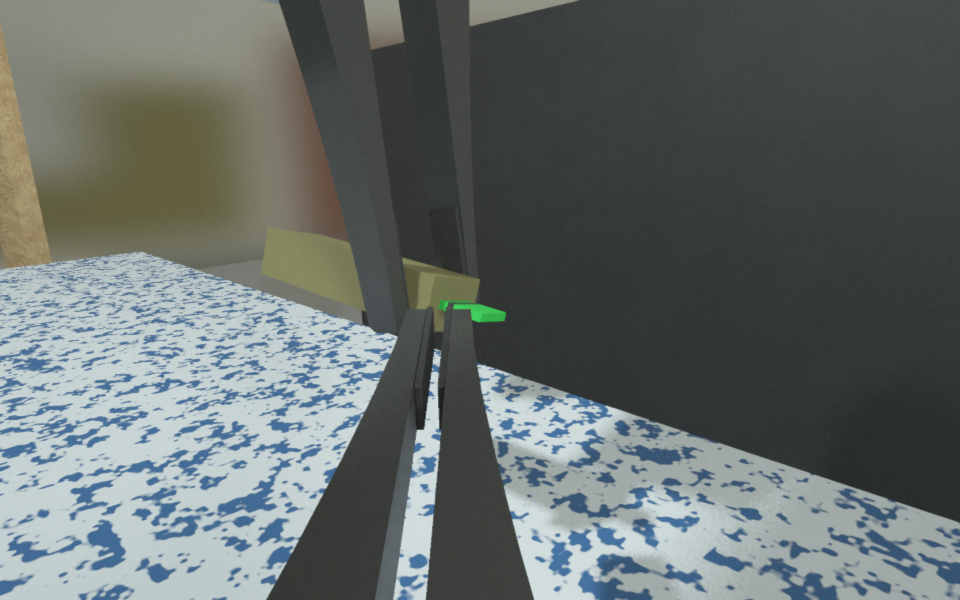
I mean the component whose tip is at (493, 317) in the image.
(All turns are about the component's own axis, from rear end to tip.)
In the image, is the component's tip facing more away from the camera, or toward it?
Toward

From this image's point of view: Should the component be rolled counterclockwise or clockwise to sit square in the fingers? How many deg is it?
Counterclockwise, 14°
